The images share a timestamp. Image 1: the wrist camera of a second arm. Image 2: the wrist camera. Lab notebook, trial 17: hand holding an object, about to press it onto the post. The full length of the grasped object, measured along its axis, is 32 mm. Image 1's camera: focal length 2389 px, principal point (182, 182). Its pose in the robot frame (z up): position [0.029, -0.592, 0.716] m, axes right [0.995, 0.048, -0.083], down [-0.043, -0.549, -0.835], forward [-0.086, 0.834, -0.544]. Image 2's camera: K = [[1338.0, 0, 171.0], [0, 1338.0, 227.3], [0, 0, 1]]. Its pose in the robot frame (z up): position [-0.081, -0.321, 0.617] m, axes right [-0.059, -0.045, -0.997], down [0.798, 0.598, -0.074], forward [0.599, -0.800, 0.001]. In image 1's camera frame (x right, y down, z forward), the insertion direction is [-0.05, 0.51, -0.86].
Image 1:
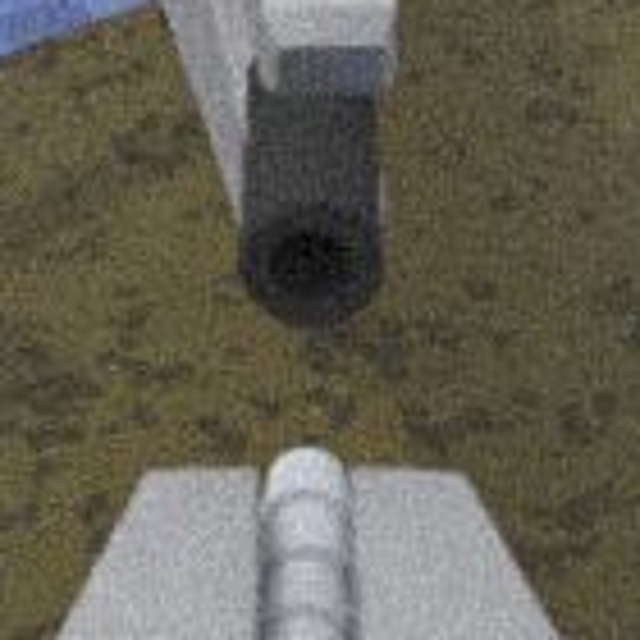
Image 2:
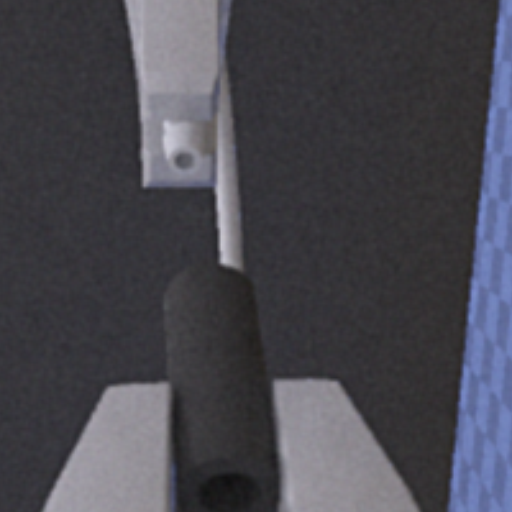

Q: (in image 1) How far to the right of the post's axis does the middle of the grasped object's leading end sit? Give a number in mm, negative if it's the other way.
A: +0.1
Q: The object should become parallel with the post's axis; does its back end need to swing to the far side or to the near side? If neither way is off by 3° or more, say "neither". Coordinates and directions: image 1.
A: neither
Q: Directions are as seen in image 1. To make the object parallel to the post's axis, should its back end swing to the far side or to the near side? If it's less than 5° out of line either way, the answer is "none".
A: none
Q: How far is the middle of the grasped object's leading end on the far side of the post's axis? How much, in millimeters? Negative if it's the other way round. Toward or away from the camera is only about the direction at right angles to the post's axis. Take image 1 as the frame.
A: +2.8
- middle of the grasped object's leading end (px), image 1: (311, 266)
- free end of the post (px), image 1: (307, 478)
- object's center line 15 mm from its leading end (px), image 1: (310, 172)
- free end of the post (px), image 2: (185, 160)
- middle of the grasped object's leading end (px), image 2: (209, 297)
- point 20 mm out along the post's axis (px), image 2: (186, 249)
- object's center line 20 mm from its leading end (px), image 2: (221, 413)
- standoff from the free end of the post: 29.3 mm
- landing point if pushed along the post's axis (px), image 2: (204, 161)
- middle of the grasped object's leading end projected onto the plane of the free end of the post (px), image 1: (308, 512)
